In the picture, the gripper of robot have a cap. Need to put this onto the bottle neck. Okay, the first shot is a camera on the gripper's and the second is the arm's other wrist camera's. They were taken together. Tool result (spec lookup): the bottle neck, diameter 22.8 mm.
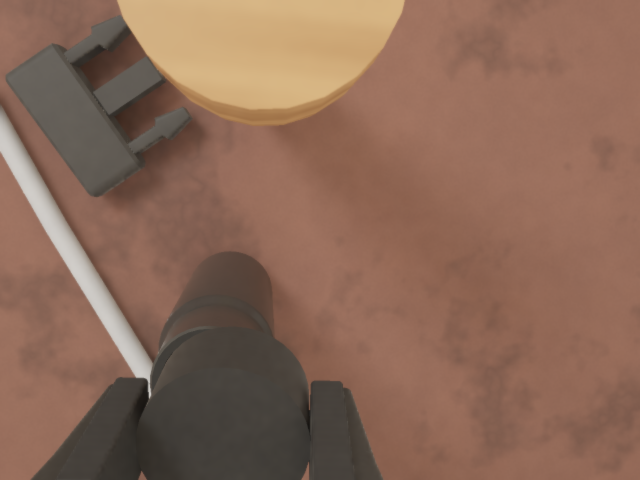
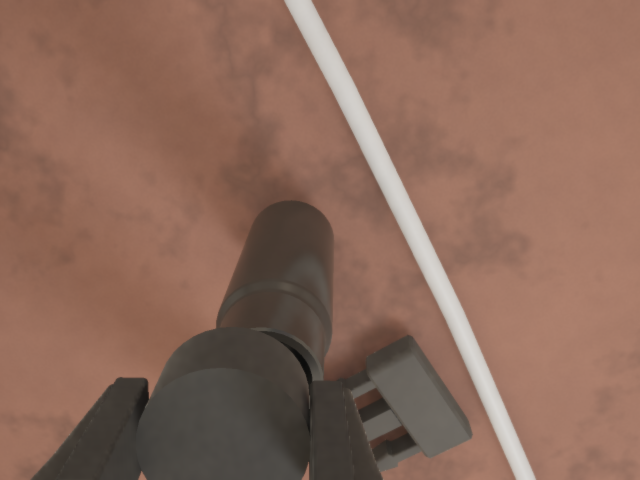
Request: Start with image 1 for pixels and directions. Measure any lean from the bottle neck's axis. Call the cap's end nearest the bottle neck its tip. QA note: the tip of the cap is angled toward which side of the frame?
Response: Right

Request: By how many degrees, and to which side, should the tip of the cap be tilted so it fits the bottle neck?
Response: 2° to the left

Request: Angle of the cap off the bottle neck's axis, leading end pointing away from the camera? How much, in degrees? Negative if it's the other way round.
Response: -7

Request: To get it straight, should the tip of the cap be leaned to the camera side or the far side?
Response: Lean it 7° to the far side.

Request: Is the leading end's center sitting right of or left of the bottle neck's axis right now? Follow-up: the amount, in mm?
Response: right, 5 mm

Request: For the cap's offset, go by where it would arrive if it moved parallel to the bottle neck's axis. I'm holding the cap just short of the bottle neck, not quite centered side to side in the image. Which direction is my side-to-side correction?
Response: Leftward.
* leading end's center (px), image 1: [234, 395]
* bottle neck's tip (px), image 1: [209, 383]
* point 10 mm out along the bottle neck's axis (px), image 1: [204, 405]
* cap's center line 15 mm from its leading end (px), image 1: [224, 442]
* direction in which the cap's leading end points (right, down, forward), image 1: [-0.02, -0.27, 0.96]
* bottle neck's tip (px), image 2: [264, 380]
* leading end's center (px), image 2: [234, 396]
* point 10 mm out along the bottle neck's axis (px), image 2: [257, 413]
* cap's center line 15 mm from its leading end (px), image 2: [224, 442]
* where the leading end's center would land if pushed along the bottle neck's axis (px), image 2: [238, 379]
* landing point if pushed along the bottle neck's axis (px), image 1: [235, 384]
